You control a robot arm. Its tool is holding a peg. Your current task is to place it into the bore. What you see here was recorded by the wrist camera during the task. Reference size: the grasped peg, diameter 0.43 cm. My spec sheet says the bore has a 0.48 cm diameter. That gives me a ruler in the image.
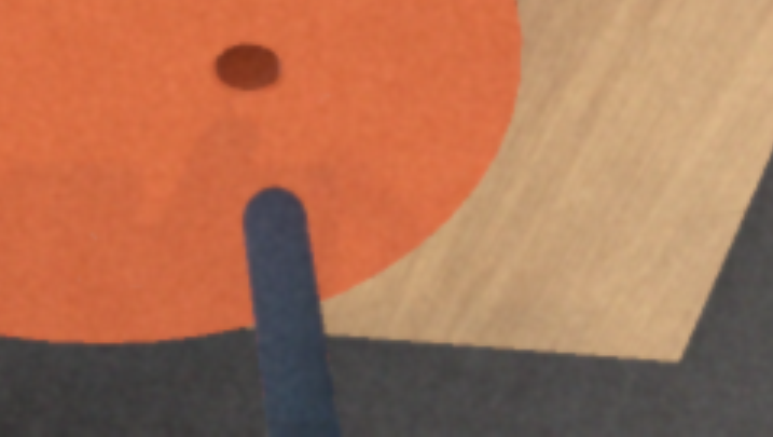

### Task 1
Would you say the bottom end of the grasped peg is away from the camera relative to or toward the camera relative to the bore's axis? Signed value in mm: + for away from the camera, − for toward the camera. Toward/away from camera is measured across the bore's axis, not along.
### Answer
1
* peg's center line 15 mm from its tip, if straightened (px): (266, 404)
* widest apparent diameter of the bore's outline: 68 px
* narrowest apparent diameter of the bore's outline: 46 px
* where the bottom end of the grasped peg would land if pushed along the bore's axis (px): (273, 85)
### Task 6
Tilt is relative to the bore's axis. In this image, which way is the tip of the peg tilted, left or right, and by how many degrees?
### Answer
Left, 7.7 degrees
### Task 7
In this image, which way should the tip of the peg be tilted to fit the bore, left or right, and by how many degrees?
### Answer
Right, 7.7 degrees
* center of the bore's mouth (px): (248, 71)
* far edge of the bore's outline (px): (247, 94)
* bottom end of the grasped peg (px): (271, 193)
